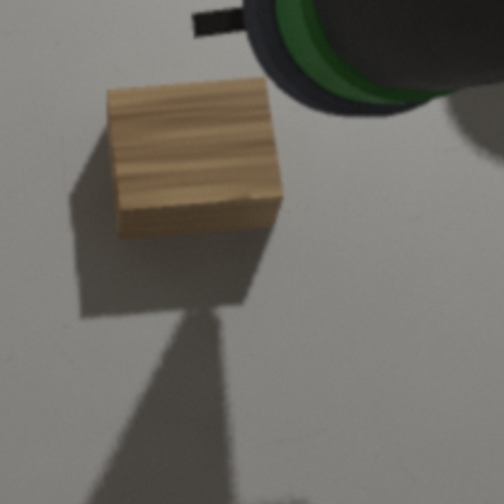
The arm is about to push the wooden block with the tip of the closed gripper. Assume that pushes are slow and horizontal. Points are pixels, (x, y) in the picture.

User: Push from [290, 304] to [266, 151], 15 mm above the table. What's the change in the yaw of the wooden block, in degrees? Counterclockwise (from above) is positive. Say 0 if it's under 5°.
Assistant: 32

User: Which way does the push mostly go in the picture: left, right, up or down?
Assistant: up
